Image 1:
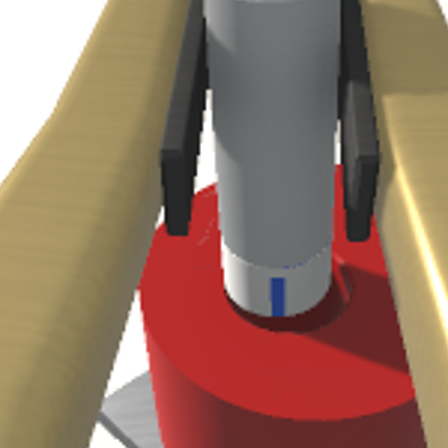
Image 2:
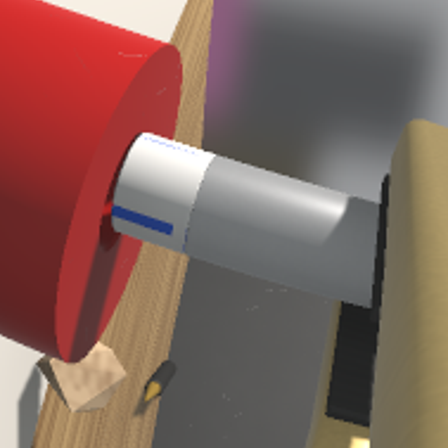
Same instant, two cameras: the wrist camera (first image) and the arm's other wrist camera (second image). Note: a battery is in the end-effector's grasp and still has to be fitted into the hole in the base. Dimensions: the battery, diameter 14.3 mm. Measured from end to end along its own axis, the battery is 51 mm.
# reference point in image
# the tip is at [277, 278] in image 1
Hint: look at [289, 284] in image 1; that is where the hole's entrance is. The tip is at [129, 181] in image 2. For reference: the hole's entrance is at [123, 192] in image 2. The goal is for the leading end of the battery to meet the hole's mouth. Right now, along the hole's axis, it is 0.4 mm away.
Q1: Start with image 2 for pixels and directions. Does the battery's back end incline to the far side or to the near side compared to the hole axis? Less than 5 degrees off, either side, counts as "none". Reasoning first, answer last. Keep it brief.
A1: If it were straight, the battery would be seen about 77° from end-on
It's seen about 76° from end-on
Its back end leans 77 - 76 = 1° to the near side, so its tip points to the far side
Answer: none
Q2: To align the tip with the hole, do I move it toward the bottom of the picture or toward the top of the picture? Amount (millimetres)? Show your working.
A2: Tip at [129, 181], hole at [123, 192]
Gap along the axis ≈ 0.4 mm
Pushed straight in, it lands at [127, 180]
Its miss has a component of 12.9 px toward the top of the picture
Scale that way ≈ 7.21 px/mm
Offset = 12.9 / 7.21 = 1.8 mm
Answer: 1.8 mm down
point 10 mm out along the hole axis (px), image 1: [291, 236]
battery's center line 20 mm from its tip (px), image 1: [275, 176]
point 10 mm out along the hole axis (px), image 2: [191, 216]
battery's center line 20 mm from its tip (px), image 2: [267, 225]
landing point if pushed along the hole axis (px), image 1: [277, 279]
